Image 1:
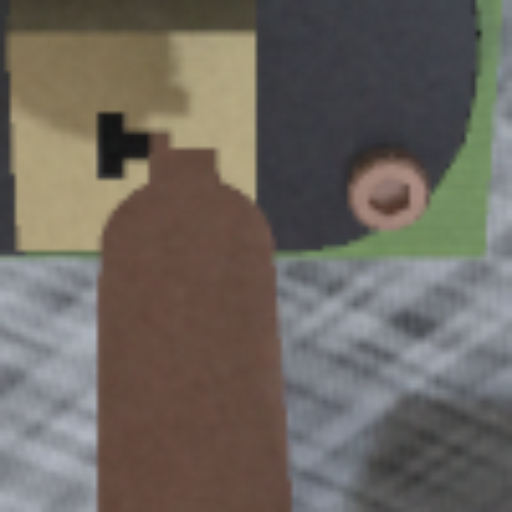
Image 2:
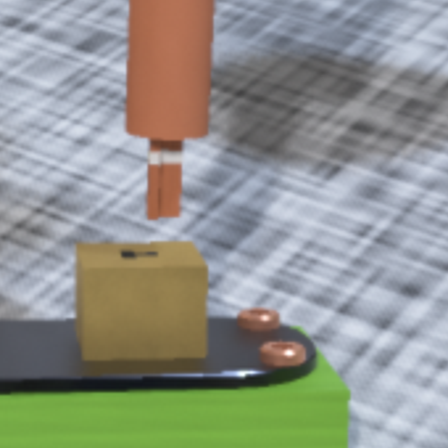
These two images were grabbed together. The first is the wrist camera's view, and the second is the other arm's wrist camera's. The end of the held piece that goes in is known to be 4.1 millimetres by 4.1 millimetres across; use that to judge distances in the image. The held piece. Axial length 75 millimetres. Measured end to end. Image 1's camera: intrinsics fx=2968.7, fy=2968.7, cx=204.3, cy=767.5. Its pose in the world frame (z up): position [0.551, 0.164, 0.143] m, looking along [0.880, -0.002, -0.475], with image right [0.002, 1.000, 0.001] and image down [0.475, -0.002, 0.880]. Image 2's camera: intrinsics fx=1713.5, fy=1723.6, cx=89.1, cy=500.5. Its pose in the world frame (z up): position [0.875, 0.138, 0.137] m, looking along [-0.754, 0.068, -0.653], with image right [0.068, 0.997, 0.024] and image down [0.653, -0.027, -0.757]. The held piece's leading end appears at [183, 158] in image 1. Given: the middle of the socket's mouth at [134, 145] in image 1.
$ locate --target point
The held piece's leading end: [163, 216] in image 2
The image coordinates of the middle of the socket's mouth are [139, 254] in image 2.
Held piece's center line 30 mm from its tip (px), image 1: [193, 459]
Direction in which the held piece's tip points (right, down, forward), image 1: [-0.02, -0.68, 0.73]
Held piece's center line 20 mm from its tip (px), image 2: [169, 50]
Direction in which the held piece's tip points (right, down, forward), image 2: [-0.02, 0.93, 0.38]
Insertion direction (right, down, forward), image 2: [0.00, 0.94, 0.34]
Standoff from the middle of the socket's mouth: 4.4 mm
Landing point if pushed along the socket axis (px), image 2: [162, 251]
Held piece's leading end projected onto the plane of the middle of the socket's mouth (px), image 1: [183, 123]

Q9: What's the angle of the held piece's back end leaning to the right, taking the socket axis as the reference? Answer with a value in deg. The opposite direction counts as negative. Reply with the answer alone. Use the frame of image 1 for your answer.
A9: +1.4

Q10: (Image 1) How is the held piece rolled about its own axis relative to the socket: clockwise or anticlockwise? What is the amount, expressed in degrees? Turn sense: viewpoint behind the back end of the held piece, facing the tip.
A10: Clockwise, 3.8°

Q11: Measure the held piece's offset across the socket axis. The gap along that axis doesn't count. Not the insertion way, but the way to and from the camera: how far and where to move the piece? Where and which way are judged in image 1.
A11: 1.6 mm farther from the camera

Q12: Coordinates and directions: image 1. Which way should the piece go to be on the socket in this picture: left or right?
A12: left

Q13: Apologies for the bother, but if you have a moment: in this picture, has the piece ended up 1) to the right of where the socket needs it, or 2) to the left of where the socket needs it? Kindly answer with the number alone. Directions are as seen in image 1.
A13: 1

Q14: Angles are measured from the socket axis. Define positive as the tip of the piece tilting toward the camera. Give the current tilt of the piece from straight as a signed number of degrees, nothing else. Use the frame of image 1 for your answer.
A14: 2.3

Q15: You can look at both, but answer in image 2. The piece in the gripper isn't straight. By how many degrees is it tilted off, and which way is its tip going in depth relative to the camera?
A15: 2.2°, tip away from the camera

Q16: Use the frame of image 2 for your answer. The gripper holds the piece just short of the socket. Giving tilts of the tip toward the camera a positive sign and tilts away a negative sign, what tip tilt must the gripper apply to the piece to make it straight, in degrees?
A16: +2.2°

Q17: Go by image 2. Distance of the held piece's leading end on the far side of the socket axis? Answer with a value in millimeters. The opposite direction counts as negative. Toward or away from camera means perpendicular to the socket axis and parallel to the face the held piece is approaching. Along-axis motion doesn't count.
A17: +1.8

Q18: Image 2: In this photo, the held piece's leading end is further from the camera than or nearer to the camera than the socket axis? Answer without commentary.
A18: Further
